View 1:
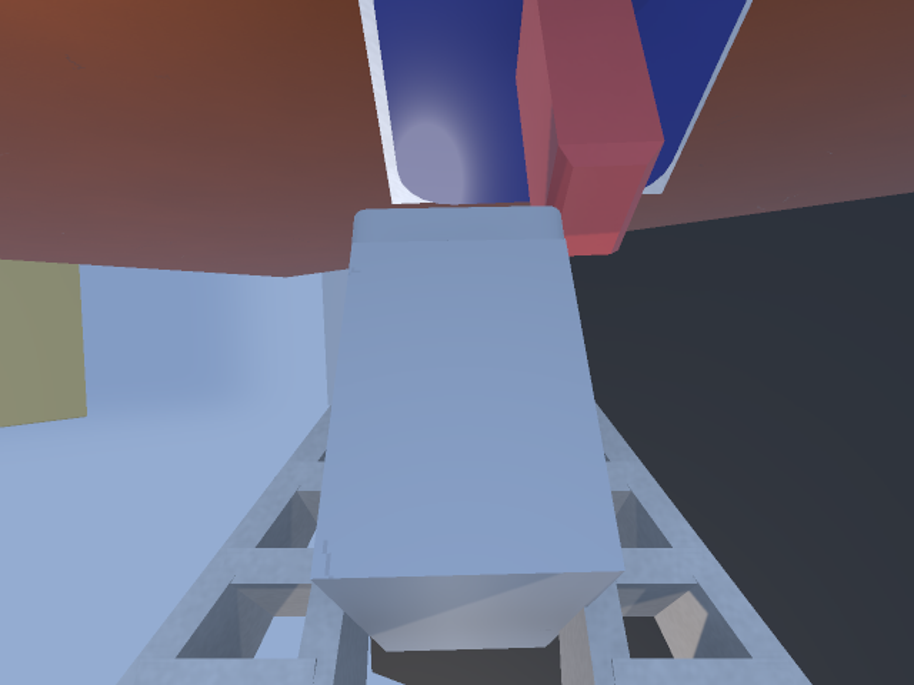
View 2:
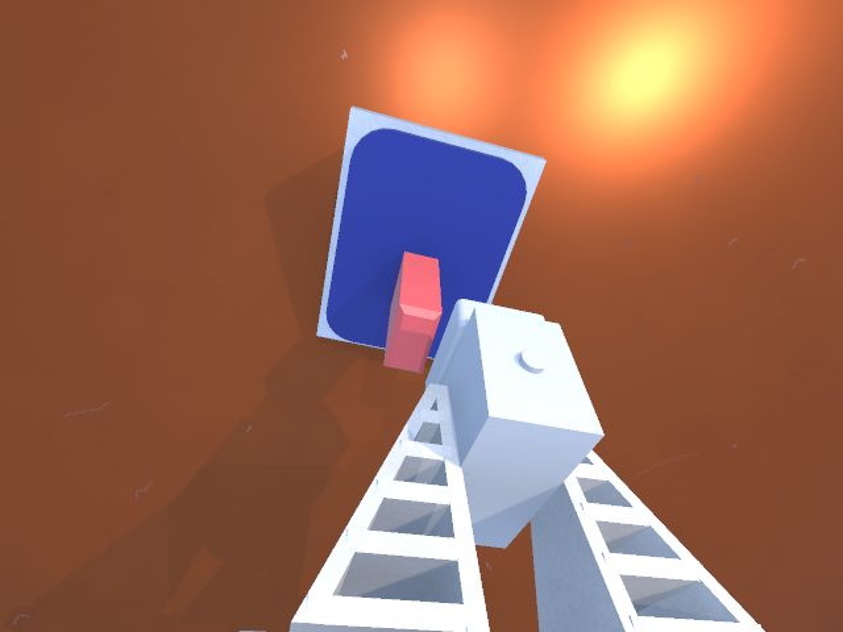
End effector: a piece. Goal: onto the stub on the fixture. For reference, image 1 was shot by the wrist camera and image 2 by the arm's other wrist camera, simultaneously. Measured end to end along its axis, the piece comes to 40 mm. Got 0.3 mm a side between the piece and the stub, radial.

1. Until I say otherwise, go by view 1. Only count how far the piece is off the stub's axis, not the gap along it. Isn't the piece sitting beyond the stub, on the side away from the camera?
Yes
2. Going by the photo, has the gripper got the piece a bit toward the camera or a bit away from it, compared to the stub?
A bit away from the camera, 4.0 mm.
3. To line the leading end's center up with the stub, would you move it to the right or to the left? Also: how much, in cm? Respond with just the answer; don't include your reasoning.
Right, 1.86 cm
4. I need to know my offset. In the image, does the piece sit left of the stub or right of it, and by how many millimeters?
Left of it, 18.6 mm
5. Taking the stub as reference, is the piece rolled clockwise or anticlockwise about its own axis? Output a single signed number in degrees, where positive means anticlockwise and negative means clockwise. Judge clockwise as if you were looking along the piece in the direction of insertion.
0
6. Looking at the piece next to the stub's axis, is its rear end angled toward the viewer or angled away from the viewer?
Toward
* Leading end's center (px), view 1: (458, 296)
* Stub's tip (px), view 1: (594, 215)
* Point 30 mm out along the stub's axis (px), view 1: (631, 444)
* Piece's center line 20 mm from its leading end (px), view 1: (462, 435)
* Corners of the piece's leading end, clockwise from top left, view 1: (352, 207), (562, 203), (533, 358), (385, 361)
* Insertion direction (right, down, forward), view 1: [-0.05, -0.91, 0.41]
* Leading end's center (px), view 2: (480, 353)
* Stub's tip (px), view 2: (411, 343)
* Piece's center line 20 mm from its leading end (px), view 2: (488, 413)
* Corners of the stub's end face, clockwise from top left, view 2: (404, 313), (434, 320), (418, 371), (390, 366)
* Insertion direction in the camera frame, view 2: [0.00, -0.53, 0.85]
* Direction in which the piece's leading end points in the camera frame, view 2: [0.01, -0.64, 0.77]
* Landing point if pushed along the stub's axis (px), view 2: (477, 337)
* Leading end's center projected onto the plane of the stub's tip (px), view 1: (456, 250)
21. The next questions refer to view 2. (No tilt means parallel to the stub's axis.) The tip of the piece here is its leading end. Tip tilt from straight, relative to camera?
8° toward the camera.
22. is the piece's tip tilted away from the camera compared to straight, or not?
no
